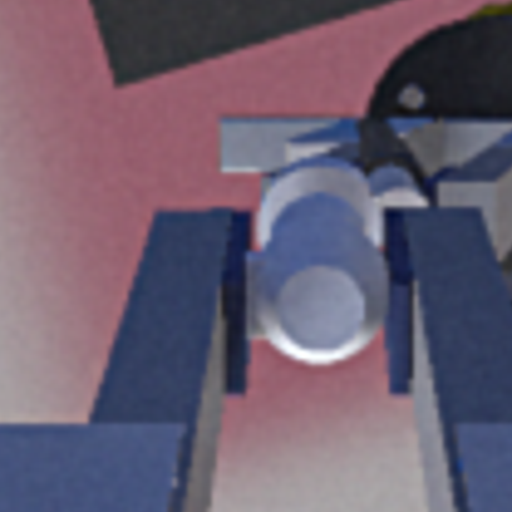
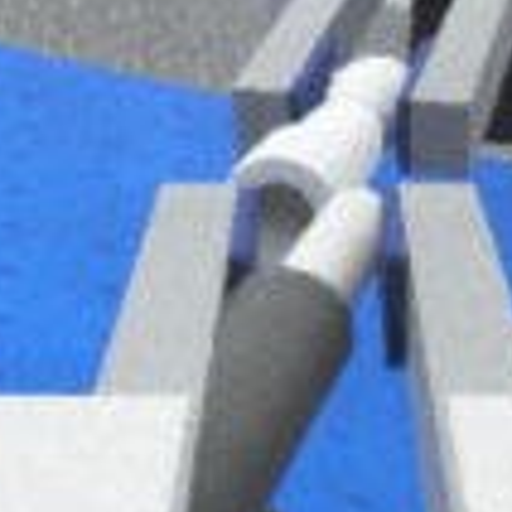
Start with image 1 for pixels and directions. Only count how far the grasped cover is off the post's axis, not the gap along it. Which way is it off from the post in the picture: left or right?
Left

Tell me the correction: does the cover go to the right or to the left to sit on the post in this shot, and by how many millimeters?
To the right, 11.6 millimeters

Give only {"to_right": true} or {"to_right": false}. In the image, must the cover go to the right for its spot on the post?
{"to_right": true}

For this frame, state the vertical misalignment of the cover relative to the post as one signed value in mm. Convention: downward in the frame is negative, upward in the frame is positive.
+1.7 mm
